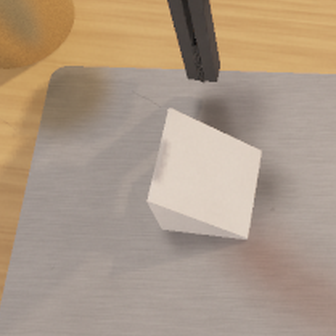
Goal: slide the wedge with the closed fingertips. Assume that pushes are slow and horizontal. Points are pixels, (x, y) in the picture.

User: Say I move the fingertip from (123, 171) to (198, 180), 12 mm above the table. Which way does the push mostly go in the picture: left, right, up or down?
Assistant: right

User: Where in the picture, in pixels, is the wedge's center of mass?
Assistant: (197, 178)

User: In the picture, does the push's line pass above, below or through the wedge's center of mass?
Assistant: Through it

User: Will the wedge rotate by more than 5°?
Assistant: No.
